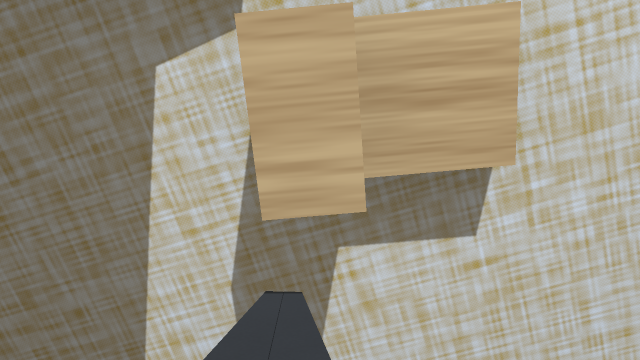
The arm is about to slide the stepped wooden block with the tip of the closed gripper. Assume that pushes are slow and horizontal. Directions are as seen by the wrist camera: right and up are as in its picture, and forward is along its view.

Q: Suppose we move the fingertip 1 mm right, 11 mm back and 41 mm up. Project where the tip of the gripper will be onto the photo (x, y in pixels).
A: [284, 177]

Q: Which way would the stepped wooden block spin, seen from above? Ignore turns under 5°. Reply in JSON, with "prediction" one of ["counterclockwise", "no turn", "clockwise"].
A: {"prediction": "clockwise"}

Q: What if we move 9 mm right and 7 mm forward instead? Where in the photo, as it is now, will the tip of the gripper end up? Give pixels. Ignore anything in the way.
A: [312, 296]

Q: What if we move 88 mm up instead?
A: [284, 34]

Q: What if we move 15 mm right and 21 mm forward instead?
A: [329, 286]
